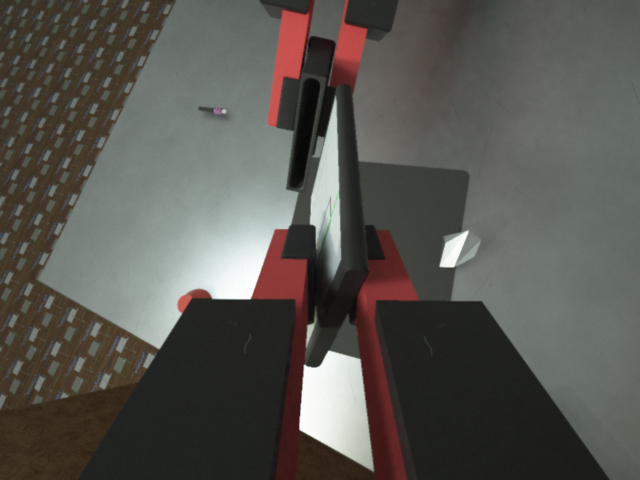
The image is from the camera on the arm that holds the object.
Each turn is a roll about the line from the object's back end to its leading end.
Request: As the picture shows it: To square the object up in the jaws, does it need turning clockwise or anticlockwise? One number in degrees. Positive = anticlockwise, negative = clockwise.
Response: 12
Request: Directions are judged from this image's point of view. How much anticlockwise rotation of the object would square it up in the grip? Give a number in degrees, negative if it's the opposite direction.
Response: 12
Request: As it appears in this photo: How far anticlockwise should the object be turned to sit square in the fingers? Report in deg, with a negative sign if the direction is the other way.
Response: 12
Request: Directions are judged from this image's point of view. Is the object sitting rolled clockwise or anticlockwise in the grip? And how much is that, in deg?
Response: 12° clockwise
